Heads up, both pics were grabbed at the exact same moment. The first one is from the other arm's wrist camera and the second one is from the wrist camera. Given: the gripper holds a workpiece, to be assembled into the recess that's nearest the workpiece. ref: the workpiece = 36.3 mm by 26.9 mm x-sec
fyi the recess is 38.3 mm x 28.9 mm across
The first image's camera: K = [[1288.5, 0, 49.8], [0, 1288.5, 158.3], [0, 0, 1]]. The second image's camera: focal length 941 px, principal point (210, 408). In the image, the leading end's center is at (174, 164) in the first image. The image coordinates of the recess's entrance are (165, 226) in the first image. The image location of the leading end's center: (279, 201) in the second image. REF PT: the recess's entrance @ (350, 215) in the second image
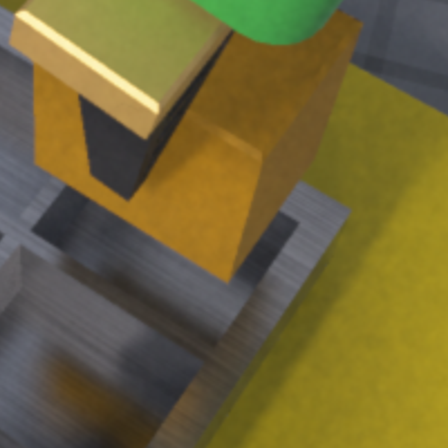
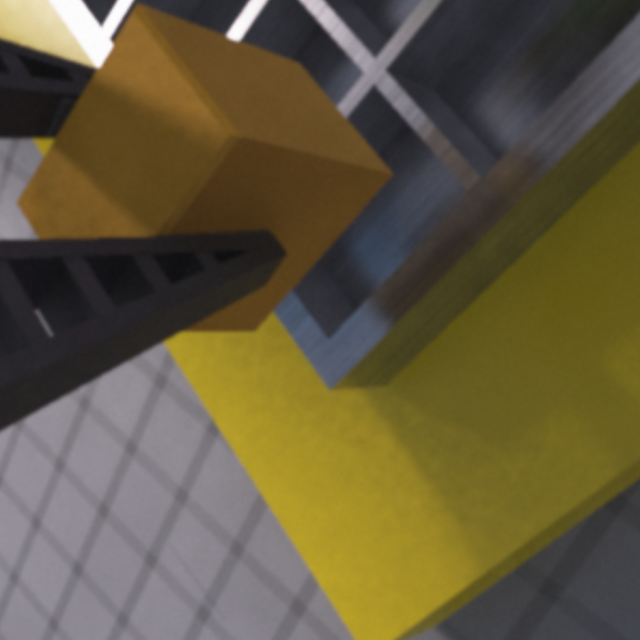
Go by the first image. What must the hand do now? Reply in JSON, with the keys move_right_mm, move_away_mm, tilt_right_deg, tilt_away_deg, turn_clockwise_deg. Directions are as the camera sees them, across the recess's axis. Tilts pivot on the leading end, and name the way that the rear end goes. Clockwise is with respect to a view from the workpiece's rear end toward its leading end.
{"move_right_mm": 0.1, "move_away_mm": -0.1, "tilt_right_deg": 0, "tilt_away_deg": 0, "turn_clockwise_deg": 0}
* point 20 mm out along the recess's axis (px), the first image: (174, 172)
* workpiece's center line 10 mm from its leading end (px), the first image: (180, 132)
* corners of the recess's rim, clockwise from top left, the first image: (120, 116), (300, 222), (214, 348), (29, 230)
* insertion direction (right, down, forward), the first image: [0.00, 0.49, 0.87]
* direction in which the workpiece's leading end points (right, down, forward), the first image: [0.00, 0.49, 0.87]
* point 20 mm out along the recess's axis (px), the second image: (288, 203)
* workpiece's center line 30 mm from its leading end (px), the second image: (157, 180)
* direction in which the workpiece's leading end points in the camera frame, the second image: [0.65, -0.06, 0.75]
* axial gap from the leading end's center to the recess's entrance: 0.023 m
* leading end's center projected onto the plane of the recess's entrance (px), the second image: (351, 214)
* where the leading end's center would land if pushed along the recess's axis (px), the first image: (164, 226)
